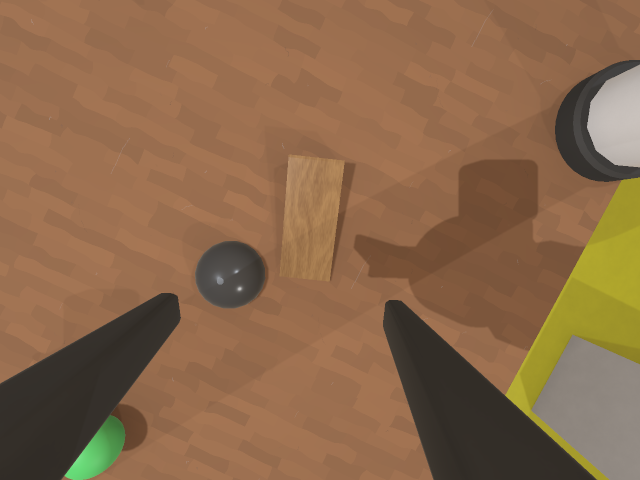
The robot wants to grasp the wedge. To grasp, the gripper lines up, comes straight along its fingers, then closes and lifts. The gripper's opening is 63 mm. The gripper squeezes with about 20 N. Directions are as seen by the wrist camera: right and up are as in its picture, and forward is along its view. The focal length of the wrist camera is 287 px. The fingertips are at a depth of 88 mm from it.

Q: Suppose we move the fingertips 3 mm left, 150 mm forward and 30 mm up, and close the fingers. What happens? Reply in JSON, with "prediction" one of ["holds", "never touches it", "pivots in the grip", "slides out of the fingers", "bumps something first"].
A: {"prediction": "holds"}

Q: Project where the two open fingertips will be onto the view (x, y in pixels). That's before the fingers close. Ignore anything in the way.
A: (264, 229) and (339, 231)

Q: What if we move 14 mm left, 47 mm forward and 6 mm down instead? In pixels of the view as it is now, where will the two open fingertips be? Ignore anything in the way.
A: (197, 297) and (331, 301)

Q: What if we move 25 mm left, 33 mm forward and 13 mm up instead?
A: (158, 257) and (308, 262)

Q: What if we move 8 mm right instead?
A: (206, 307) and (410, 313)

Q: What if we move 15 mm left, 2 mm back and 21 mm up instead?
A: (127, 239) and (336, 246)

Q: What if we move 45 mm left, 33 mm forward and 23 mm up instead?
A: (110, 235) and (260, 239)

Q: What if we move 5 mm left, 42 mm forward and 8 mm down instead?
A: (213, 303) and (351, 307)
